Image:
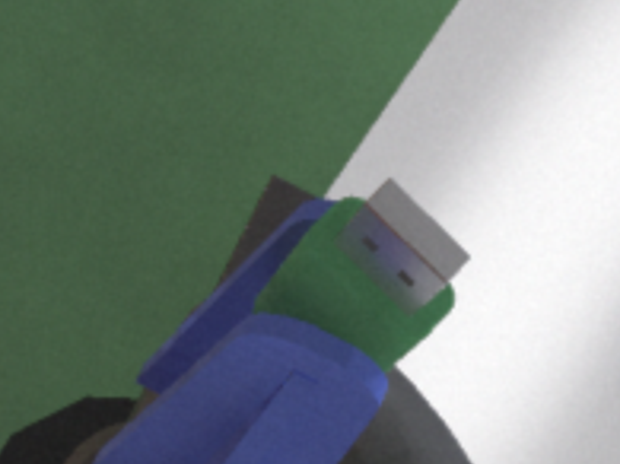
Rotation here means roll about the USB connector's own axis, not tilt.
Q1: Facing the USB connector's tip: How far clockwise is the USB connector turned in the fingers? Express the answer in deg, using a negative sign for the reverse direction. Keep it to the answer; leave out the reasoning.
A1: +18.5
